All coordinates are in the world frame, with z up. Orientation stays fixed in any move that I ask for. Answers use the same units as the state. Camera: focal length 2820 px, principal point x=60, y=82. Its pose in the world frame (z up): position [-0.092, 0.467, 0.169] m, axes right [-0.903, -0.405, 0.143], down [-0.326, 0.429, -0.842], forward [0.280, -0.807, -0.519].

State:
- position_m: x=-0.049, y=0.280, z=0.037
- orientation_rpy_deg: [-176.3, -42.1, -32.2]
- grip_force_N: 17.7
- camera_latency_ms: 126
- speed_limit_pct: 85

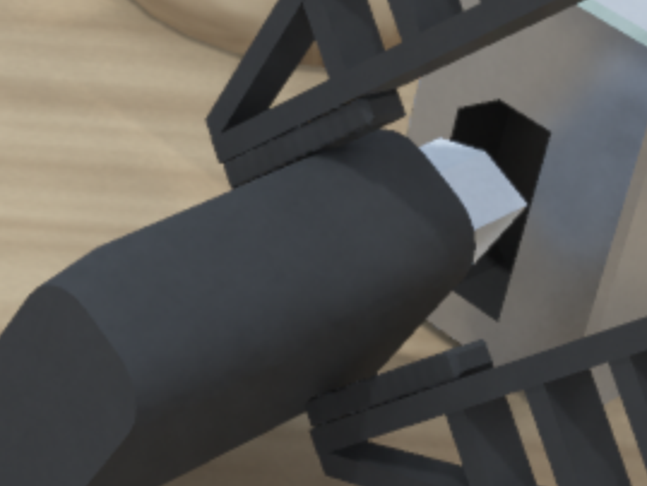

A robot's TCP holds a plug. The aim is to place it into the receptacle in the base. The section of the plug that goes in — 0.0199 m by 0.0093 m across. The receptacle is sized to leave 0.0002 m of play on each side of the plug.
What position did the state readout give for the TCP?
x=-0.049, y=0.280, z=0.037
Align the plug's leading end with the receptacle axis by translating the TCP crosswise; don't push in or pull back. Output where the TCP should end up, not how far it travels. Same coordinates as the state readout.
x=-0.047, y=0.279, z=0.034
